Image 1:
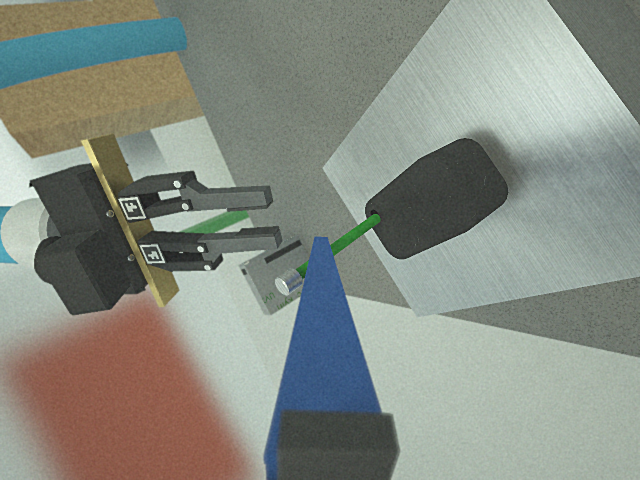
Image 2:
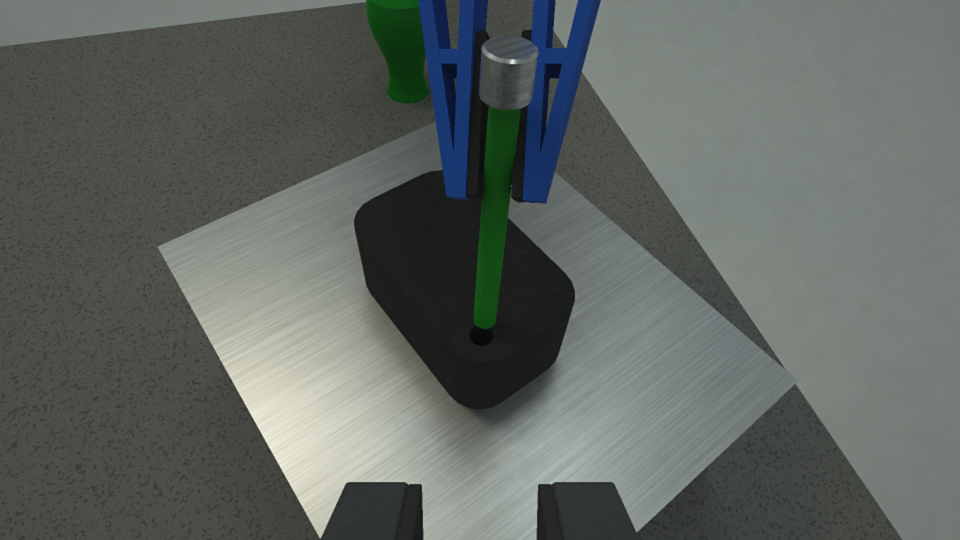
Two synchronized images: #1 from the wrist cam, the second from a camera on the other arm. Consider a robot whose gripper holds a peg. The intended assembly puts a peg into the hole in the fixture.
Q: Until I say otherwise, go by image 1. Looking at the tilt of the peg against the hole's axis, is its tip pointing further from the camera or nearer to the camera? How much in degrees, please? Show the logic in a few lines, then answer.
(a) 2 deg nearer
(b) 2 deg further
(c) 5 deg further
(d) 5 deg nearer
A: If it were straight, the peg would be seen about 50° from end-on
It's seen about 45° from end-on
Its back end leans 50 - 45 = 5° nearer to the camera, so its tip points further from the camera
So: c

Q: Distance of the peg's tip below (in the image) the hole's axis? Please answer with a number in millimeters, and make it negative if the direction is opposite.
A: 2.4

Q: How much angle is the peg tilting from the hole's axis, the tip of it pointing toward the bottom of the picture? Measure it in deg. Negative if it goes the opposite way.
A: -4

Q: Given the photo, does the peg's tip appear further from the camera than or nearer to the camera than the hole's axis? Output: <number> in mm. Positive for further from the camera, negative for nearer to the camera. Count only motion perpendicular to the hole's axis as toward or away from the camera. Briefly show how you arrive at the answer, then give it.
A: Image 1: tip at [376, 218], hole at [374, 214]
Image 2: tip at [484, 319], hole at [481, 335]
Let g be the gap along the axis, d the offset away from image 1's camera, and s the offset downward in image 1
s ≈ 2.4 mm
In image 1 it looks 0.2 mm out along the axis: 0.76 g + 0.65 d - 0.01 s = 0.2
In image 2 it looks 4.0 mm out along the axis: 0.51 g - 0.69 d + 0.52 s = 4.0
Solving: g = 2.3 mm, d = -2.3 mm
So: -2.3
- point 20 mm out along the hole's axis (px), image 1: [350, 228]
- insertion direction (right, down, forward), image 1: [0.76, -0.42, 0.50]
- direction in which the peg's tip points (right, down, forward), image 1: [0.68, -0.46, 0.57]
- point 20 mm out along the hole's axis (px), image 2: [484, 290]
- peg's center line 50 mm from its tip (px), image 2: [499, 160]
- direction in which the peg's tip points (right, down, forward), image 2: [-0.05, 0.68, 0.73]
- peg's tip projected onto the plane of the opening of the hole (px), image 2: [484, 324]
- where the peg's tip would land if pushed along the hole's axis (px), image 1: [378, 216]

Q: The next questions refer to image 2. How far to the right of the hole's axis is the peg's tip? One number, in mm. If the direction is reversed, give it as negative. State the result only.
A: 0.5

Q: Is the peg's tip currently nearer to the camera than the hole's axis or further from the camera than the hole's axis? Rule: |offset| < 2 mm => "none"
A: further

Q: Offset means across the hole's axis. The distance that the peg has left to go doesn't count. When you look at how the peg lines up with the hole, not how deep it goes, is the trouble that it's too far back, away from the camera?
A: Yes
